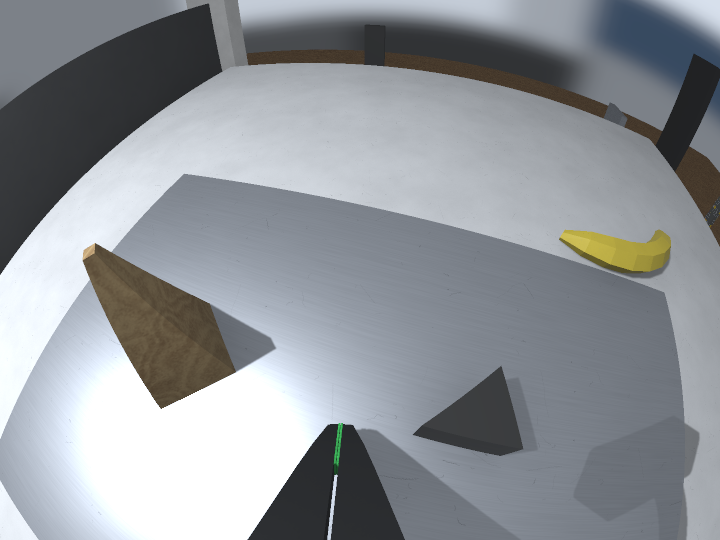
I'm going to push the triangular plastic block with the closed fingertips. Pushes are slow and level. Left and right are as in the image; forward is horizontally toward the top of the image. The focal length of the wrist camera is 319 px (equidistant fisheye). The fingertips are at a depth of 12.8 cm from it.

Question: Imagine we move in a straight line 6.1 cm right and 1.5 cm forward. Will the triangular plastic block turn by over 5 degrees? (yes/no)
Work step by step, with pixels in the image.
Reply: The push goes from (340, 428) to (472, 392).
In the image, it goes mostly right.
The center of mass is at (475, 419).
The push's line passes above the center of mass.
Pushing right, above the center of mass, turns it clockwise.
Answer: yes

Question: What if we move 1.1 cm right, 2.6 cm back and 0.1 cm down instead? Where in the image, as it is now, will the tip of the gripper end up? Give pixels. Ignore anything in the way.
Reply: (366, 487)

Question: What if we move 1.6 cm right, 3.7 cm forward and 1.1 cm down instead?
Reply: (375, 361)

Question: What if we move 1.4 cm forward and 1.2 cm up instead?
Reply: (339, 391)
